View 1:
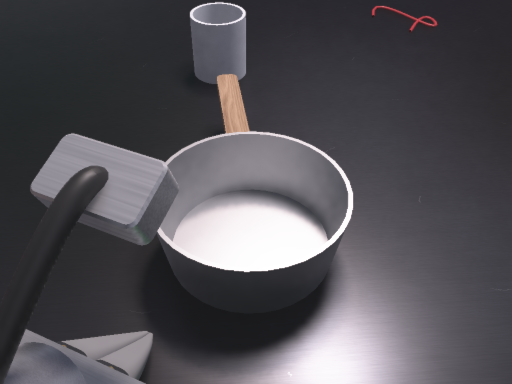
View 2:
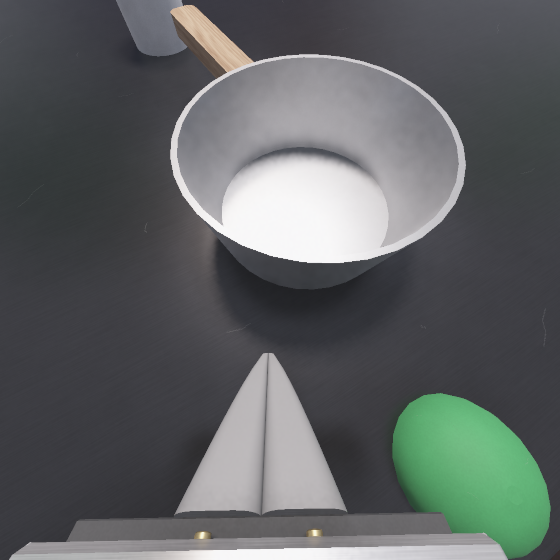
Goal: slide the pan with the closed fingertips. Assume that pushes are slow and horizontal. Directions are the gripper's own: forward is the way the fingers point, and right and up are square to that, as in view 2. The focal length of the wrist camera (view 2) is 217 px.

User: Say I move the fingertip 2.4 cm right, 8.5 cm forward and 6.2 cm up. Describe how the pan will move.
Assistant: It slides along with almost no turn.

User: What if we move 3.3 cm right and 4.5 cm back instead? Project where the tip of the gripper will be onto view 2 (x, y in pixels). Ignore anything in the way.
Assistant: (339, 437)
